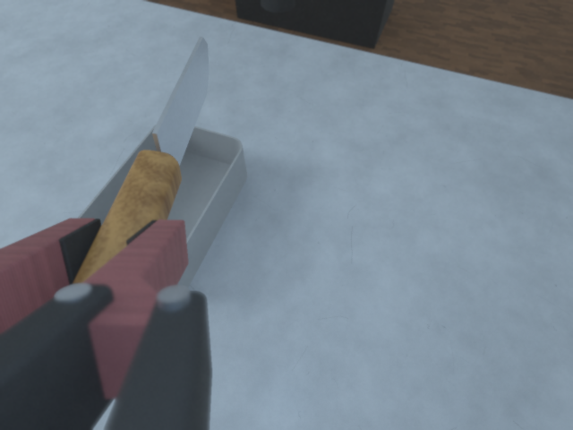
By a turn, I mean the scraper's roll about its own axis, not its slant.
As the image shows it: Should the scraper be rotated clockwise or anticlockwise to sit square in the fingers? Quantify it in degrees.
Anticlockwise, 9°
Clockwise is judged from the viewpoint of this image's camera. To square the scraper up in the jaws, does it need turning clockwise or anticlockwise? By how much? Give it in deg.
Anticlockwise, 9°
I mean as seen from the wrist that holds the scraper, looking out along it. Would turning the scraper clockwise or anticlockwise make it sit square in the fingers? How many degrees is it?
Anticlockwise, 9°
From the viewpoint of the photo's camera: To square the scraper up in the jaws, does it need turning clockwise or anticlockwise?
Anticlockwise
